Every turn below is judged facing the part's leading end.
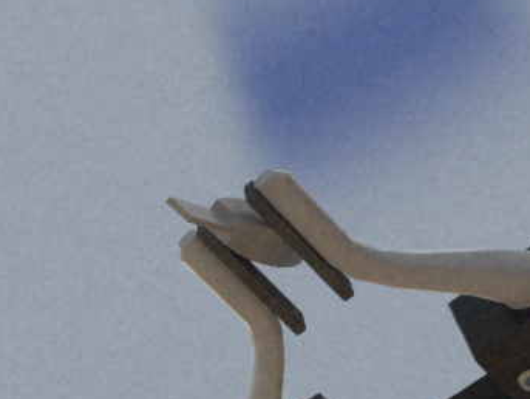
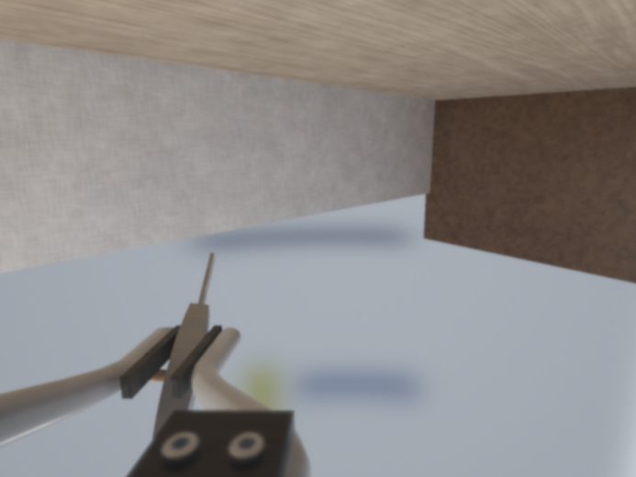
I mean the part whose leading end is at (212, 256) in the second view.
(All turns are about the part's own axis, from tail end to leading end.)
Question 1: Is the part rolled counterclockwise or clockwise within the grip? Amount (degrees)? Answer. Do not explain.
Counterclockwise, 14.1°
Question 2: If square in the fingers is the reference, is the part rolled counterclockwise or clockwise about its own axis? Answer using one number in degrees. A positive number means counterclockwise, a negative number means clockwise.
14.1
